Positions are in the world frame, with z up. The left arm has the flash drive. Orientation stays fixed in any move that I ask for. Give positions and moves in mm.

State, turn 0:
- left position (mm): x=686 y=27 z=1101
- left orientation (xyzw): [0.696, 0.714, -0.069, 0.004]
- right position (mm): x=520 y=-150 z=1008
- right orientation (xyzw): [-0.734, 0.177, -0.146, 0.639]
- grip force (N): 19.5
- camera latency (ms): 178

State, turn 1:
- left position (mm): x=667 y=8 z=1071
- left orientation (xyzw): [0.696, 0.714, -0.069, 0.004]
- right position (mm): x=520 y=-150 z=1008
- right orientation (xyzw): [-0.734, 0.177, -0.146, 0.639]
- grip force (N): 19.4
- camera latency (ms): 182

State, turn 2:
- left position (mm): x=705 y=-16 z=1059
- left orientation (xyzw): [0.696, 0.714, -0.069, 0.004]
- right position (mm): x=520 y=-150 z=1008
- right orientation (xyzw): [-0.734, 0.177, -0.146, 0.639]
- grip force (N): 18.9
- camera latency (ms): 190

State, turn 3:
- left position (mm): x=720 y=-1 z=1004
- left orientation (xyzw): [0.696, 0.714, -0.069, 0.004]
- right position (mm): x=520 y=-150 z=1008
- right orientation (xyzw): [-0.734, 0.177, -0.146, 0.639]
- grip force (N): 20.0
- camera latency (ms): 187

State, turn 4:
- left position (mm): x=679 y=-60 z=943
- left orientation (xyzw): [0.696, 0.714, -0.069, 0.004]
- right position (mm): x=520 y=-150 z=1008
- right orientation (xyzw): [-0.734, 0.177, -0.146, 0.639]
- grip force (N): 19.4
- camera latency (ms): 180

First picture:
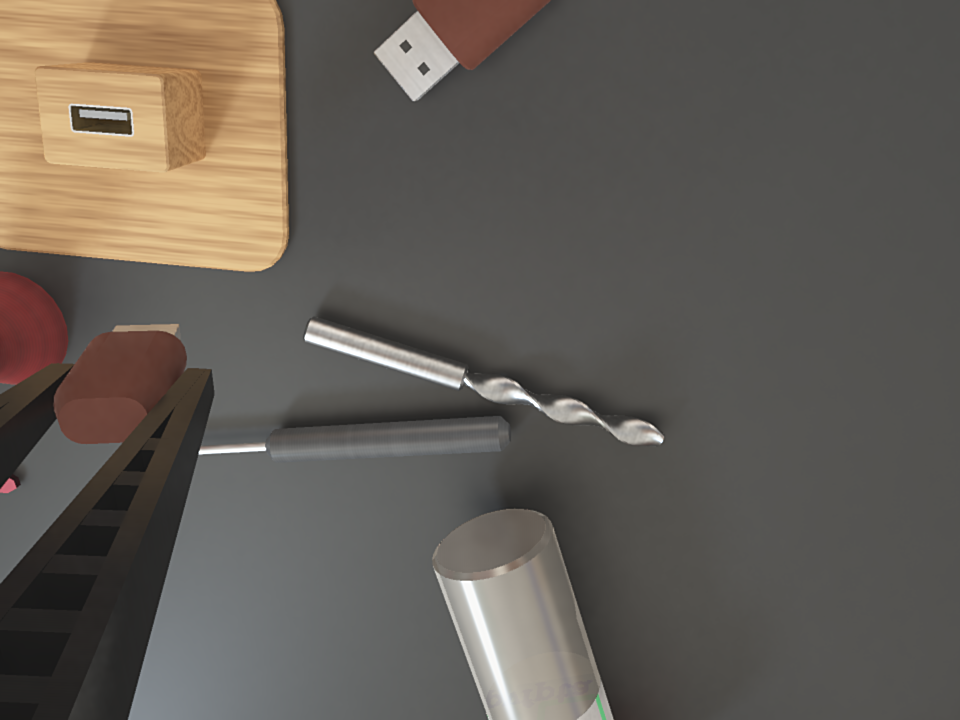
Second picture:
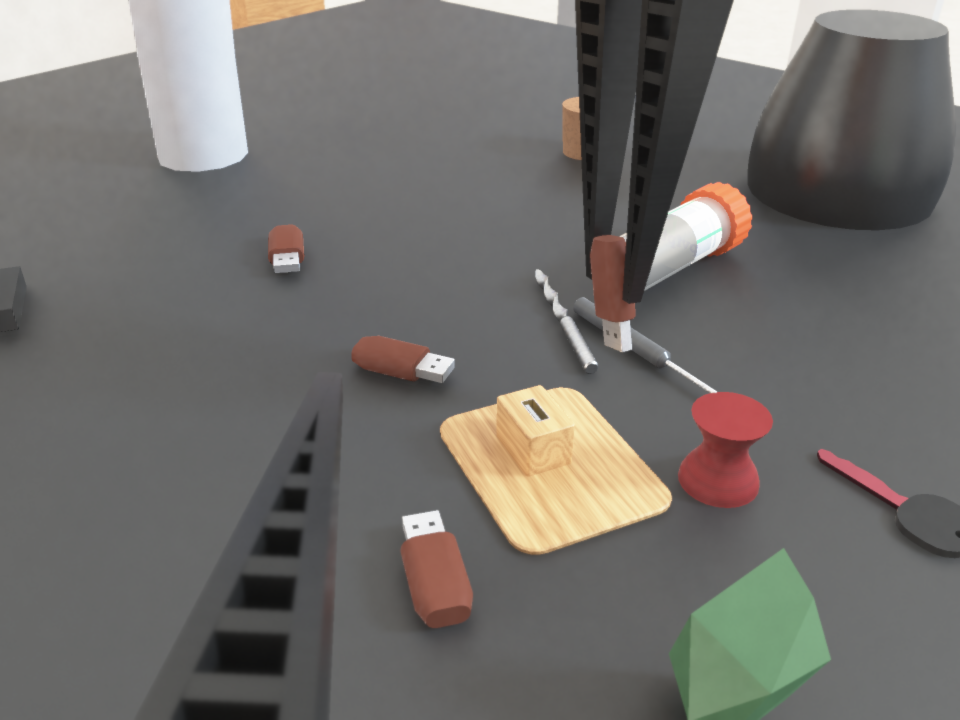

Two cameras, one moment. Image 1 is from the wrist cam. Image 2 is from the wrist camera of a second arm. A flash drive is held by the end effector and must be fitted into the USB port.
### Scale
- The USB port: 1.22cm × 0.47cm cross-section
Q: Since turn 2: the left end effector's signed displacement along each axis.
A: x=-26 y=-44 z=-116
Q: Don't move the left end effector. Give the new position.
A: x=679 y=-60 z=943
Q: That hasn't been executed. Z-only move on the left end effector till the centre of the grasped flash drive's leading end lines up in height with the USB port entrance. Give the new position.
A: x=679 y=-60 z=934
